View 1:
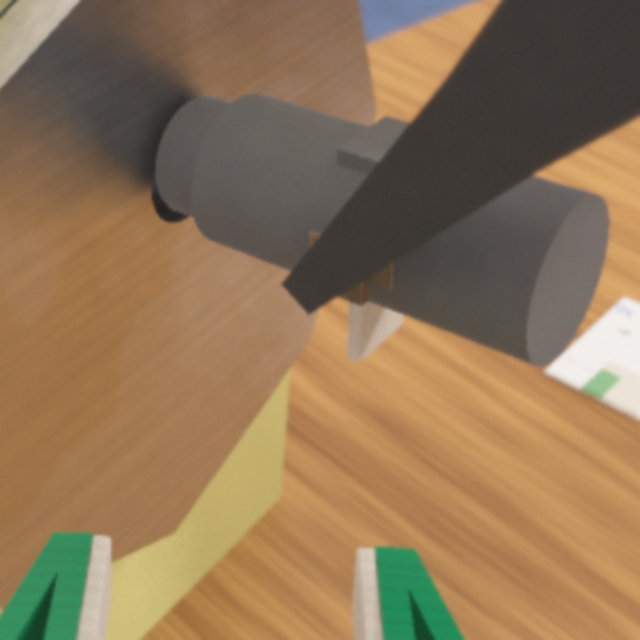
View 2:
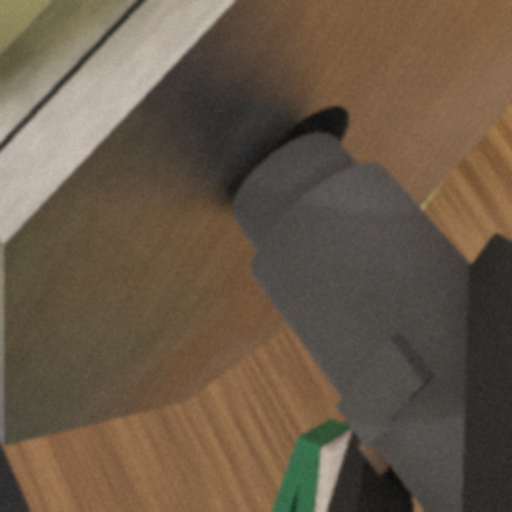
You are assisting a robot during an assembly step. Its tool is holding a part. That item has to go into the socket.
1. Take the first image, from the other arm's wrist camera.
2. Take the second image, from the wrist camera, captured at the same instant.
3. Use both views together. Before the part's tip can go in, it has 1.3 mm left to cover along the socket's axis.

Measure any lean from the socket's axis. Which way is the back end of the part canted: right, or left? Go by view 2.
It's canted left.
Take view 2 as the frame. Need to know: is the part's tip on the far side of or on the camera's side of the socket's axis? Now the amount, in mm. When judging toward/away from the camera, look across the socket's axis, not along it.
camera's side, 1.6 mm
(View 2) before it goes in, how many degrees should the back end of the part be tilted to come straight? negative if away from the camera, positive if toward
-3°
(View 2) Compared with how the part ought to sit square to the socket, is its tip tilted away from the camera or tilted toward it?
Away from the camera
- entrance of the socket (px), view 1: [190, 163]
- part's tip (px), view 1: [191, 152]
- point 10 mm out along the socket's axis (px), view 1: [252, 188]
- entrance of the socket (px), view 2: [298, 157]
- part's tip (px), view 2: [285, 177]
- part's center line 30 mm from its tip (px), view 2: [443, 372]
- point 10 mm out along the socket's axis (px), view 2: [350, 211]
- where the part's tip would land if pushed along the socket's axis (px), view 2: [278, 170]
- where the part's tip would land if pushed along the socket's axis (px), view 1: [183, 149]
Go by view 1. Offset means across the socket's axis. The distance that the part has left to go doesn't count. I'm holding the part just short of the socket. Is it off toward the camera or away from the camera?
It's off toward the camera.
